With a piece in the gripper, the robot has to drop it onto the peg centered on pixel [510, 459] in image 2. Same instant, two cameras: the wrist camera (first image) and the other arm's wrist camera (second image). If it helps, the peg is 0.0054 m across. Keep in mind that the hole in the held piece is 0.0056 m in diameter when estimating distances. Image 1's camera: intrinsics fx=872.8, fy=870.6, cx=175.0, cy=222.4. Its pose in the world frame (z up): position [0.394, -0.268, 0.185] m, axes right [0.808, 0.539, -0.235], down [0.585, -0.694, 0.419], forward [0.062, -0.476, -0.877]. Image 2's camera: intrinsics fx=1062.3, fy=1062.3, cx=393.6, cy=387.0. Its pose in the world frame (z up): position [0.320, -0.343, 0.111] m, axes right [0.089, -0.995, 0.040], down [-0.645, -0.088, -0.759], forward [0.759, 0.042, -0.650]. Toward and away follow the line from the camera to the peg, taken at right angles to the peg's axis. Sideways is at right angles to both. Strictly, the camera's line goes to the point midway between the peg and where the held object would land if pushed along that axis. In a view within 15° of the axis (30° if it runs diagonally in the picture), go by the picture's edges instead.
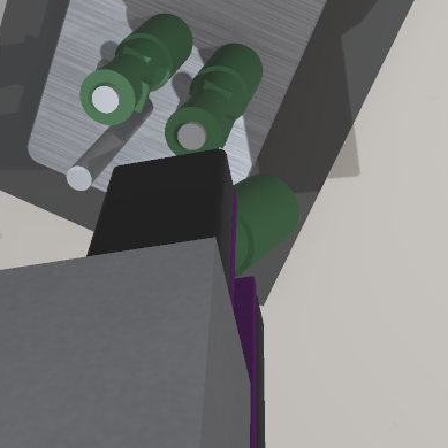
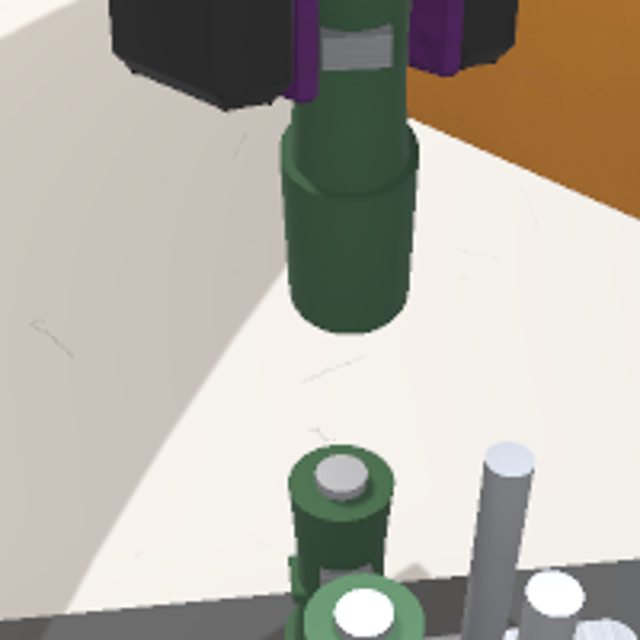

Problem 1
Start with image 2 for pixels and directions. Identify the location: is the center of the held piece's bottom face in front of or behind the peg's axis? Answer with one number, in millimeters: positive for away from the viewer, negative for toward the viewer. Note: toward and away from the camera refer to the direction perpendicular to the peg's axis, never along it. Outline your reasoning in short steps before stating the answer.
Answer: Image 2: leading end at [349, 288], peg at [510, 459]
Image 1: leading end at [265, 209], peg at [160, 214]
Let g be the gap along the axis, d the offset away from image 2's camera, and s the offset to the right in image 2
s ≈ -18.8 mm
In image 2 it looks 15.8 mm out along the axis: 0.72 g + 0.69 d + 0.08 s = 15.8
In image 1 it looks 15.5 mm across the axis (right is positive): 1.0 d - 0.08 s = 15.5
Solving: g = 10.6 mm, d = 14.0 mm
Answer: 14.0

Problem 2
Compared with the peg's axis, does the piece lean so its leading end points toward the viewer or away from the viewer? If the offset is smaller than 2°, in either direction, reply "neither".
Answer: away

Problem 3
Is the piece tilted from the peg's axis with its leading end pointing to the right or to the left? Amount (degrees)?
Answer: left, 1°
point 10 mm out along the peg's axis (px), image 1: [147, 235]
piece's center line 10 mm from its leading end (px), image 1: [242, 223]
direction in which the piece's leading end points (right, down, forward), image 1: [0.46, -0.26, 0.85]
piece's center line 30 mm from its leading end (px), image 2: [349, 71]
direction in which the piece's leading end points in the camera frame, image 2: [-0.04, 0.55, 0.83]
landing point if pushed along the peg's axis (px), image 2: [348, 361]
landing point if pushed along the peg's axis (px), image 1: [273, 187]
